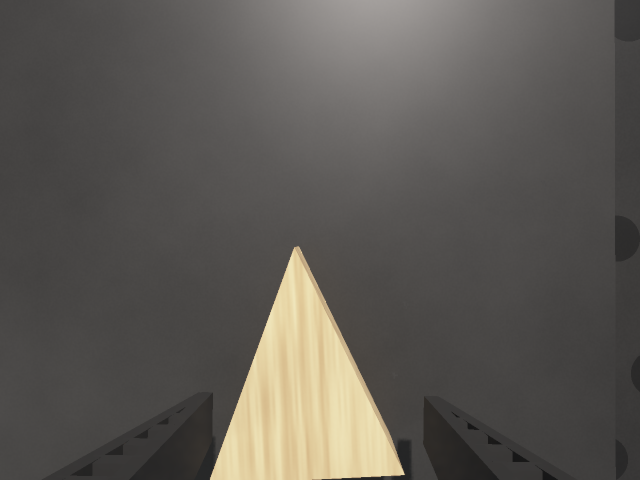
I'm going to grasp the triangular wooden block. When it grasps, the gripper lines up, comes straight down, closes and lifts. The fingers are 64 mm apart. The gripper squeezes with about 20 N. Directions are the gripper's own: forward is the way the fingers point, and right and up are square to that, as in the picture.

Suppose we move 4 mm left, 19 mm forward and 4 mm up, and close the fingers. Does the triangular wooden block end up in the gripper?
Yes
